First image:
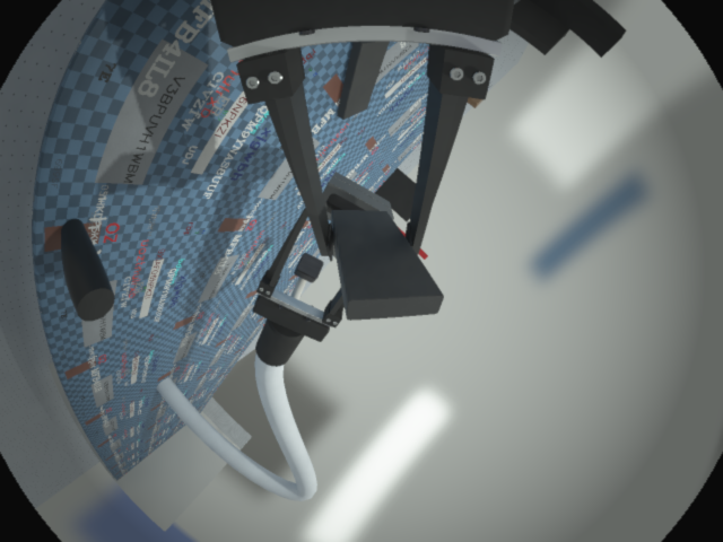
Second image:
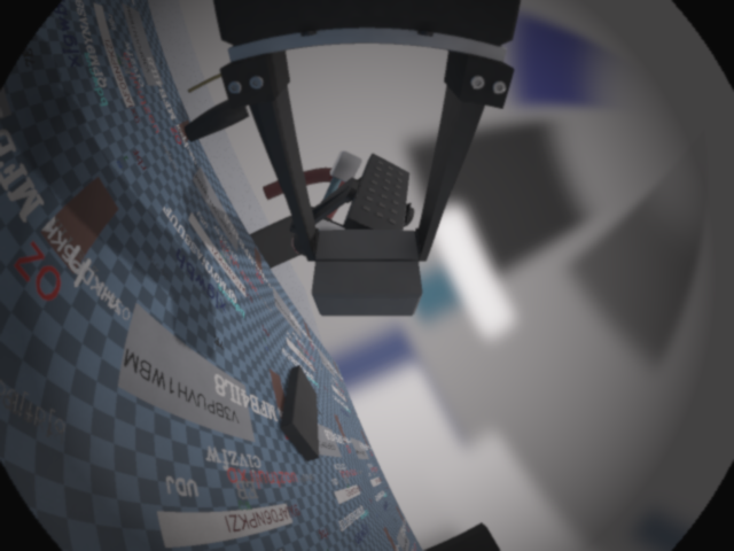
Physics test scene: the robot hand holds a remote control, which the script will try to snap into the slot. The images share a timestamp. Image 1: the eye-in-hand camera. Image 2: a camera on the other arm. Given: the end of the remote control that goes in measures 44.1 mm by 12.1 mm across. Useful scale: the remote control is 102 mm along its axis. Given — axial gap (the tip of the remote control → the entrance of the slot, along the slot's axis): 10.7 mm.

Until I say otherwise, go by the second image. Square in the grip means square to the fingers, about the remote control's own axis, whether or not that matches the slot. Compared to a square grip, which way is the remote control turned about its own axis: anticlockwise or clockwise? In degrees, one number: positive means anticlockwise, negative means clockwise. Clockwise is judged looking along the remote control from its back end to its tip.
-7

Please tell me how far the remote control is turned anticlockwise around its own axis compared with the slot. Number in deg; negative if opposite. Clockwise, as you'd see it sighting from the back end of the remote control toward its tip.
25

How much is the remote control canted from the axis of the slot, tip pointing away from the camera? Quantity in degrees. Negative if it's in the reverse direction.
-4

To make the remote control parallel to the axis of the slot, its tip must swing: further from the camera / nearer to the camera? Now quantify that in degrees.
further, 4°

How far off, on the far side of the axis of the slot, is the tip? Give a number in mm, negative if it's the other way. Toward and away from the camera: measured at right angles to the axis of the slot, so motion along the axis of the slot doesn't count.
4

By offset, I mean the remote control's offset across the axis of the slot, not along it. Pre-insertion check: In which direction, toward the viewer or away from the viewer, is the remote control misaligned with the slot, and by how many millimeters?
Away from the viewer, 4 mm

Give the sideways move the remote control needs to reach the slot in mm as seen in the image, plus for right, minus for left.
-4 mm

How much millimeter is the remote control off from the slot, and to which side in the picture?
4 mm to the right

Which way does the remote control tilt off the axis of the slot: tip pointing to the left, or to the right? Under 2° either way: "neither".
left

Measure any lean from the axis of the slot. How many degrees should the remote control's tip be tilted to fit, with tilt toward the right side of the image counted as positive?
10°
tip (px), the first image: [359, 217]
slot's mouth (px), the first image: [353, 214]
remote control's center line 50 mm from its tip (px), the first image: [372, 249]
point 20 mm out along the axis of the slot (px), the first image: [351, 224]
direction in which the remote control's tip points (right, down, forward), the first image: [-0.17, -0.56, 0.81]
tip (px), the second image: [372, 235]
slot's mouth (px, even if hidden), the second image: [366, 243]
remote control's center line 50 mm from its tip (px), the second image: [381, 195]
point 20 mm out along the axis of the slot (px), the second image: [366, 222]
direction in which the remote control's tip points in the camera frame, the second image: [-0.18, 0.79, -0.58]
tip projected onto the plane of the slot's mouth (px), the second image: [372, 247]
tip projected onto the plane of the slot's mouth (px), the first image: [359, 212]

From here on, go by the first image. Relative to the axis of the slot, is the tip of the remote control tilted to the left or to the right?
left

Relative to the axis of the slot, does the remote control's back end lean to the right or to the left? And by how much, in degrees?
right, 11°
